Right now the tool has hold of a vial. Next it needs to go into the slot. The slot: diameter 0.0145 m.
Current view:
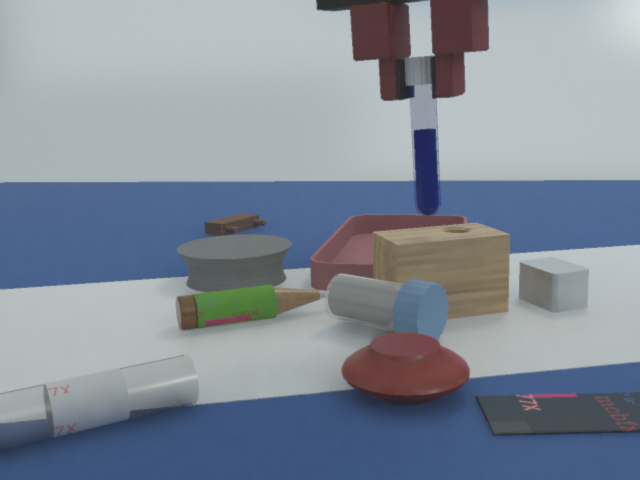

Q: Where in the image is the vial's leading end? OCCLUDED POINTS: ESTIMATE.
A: (428, 216)
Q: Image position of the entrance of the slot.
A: (456, 229)
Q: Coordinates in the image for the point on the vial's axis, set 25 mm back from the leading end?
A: (426, 169)
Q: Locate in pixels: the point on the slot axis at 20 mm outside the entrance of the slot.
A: (456, 193)
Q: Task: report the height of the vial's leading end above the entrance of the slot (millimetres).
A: 11
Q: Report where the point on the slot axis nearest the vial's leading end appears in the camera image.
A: (456, 210)
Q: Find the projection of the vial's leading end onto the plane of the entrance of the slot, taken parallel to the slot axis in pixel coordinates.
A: (428, 237)
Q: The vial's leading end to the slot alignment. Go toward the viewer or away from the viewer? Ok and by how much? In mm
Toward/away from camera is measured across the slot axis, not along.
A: Unclear from this view: somewhere between 9 mm away and 21 mm away. I'd look again from closer, or from another side.
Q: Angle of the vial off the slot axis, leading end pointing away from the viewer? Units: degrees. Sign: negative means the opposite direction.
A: 2
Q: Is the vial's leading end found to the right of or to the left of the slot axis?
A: Left
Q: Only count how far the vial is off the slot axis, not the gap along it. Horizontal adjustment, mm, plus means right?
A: 15 mm
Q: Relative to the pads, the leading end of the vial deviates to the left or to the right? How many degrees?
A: 0 deg
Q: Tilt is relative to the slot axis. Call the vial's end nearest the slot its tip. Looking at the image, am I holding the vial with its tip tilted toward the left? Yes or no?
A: No
